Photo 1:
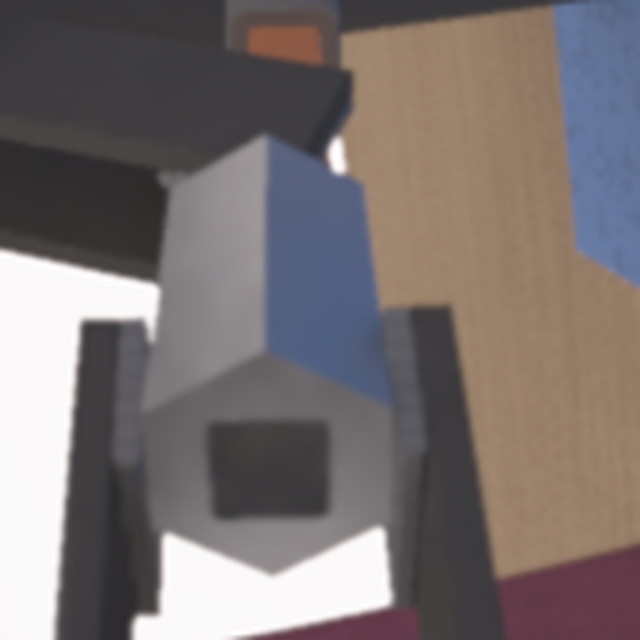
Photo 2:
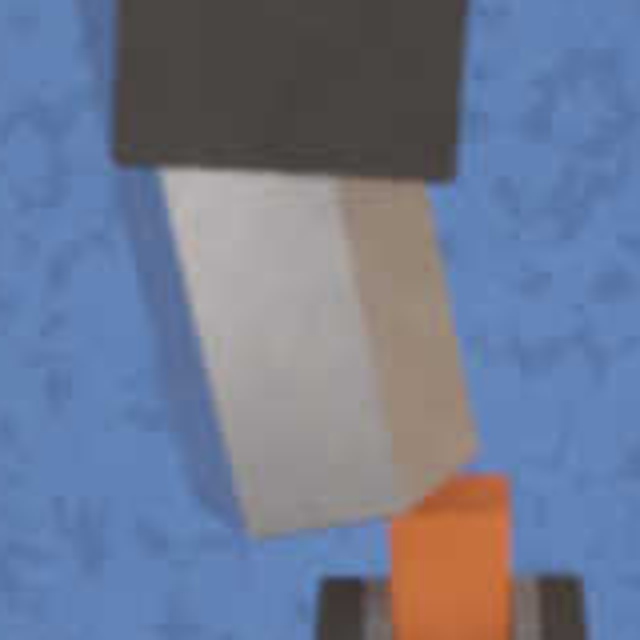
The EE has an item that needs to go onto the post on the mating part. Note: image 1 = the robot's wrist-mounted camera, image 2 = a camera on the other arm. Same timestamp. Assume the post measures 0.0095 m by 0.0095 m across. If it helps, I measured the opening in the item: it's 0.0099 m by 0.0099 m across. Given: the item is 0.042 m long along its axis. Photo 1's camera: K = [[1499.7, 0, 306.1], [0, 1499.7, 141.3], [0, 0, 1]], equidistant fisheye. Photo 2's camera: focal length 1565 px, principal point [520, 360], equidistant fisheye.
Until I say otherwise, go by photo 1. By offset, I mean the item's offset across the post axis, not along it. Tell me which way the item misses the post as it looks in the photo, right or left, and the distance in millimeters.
Left, 3 millimeters
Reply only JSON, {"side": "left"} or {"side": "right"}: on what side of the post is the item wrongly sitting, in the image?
{"side": "left"}
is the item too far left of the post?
yes
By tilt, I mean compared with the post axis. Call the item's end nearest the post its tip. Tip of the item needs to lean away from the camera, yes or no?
No
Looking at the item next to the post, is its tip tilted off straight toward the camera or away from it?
Its tip is tilted off away from the camera.
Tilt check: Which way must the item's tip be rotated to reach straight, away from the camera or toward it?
The tip must be rotated 10° toward the camera.
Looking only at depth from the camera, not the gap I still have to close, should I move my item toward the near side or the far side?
Toward the far side.
